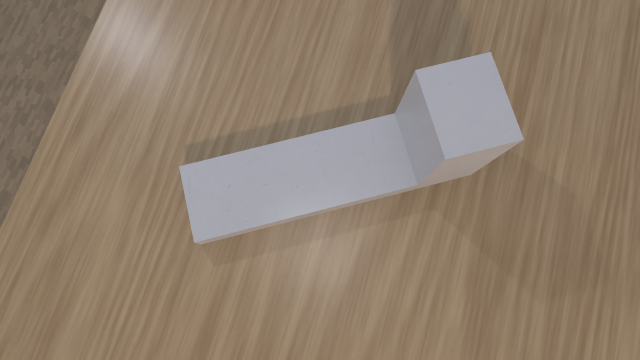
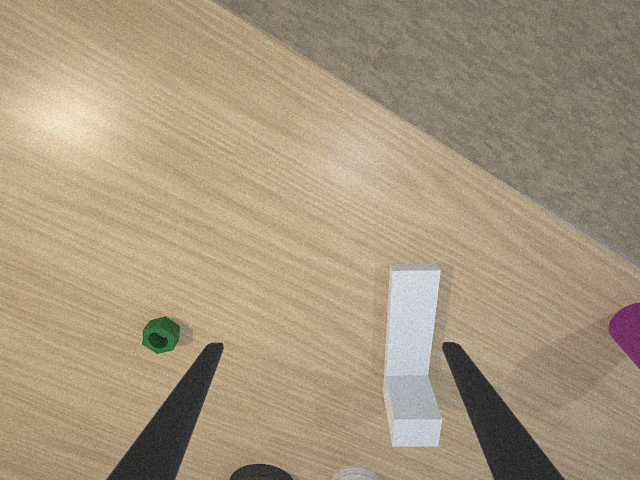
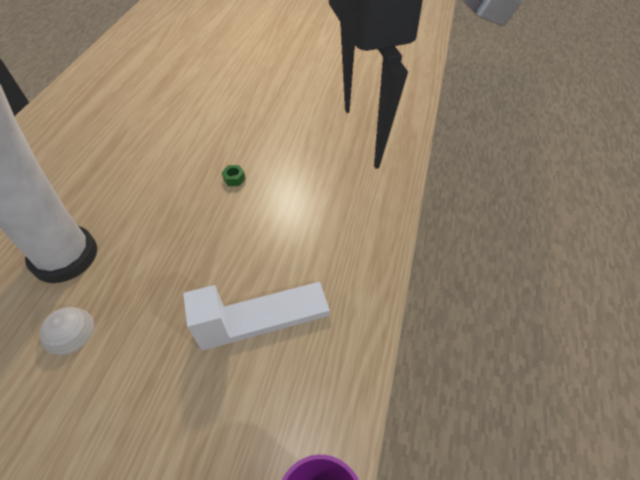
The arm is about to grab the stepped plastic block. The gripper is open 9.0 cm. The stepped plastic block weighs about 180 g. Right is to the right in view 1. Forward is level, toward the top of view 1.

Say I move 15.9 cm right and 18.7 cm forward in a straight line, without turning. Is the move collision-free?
Yes
